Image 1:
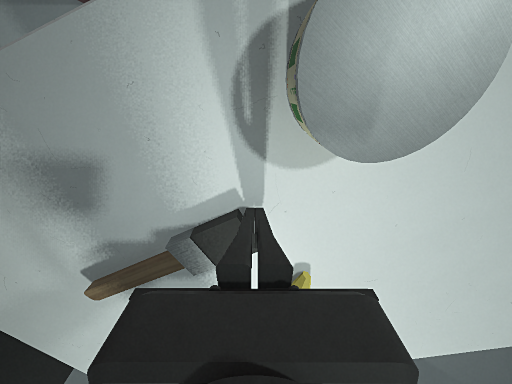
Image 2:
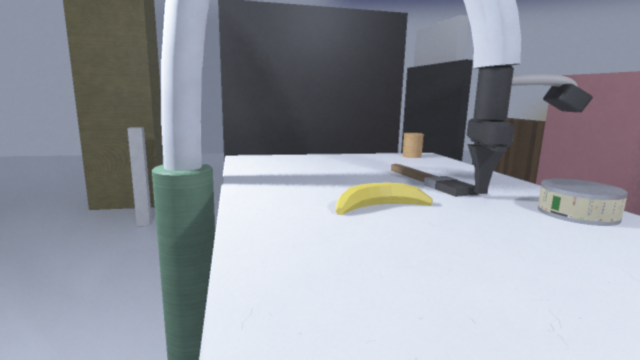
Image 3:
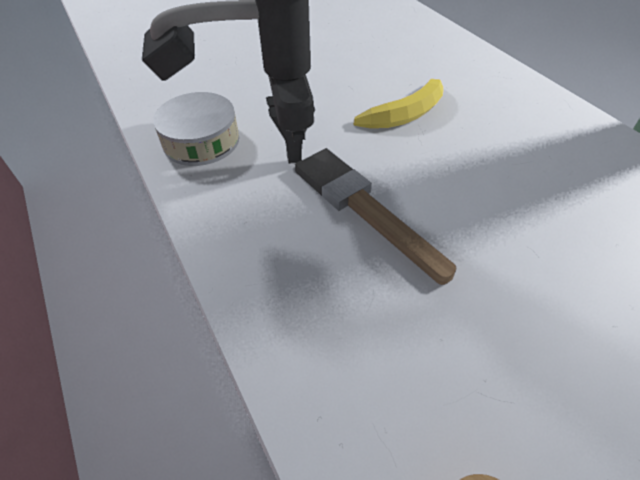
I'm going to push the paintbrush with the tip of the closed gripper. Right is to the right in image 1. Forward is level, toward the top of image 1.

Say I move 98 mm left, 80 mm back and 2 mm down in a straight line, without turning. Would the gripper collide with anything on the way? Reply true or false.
true
